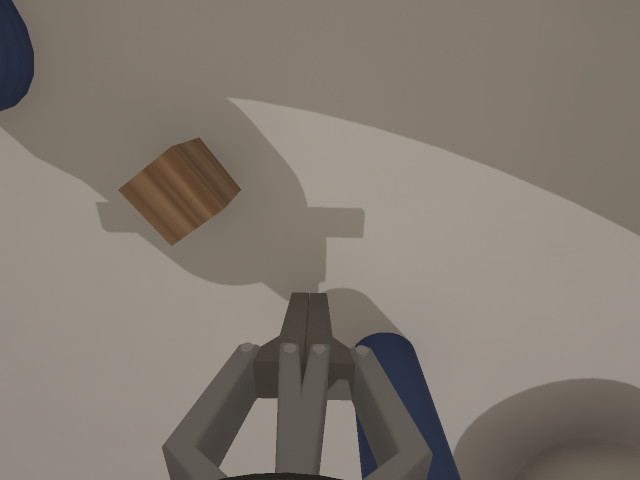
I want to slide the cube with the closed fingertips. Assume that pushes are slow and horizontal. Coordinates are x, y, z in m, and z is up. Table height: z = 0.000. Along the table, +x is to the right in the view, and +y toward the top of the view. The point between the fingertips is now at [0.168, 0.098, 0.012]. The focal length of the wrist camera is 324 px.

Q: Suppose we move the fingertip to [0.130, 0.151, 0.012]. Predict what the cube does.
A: It slides, and turns counterclockwise by about 20° (seen from above).
